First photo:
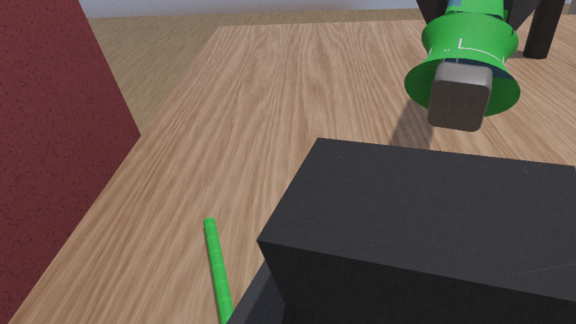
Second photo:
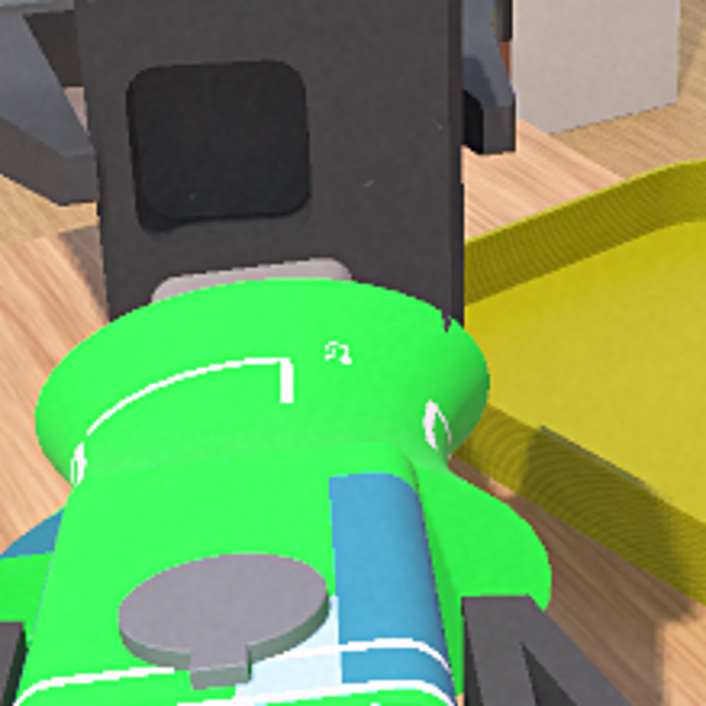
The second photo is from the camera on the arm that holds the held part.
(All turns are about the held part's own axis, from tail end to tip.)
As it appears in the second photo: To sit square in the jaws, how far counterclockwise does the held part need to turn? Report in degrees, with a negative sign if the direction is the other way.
-4
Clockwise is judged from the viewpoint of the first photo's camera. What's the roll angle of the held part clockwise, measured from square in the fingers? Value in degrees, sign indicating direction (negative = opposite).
4
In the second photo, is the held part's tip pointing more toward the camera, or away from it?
away
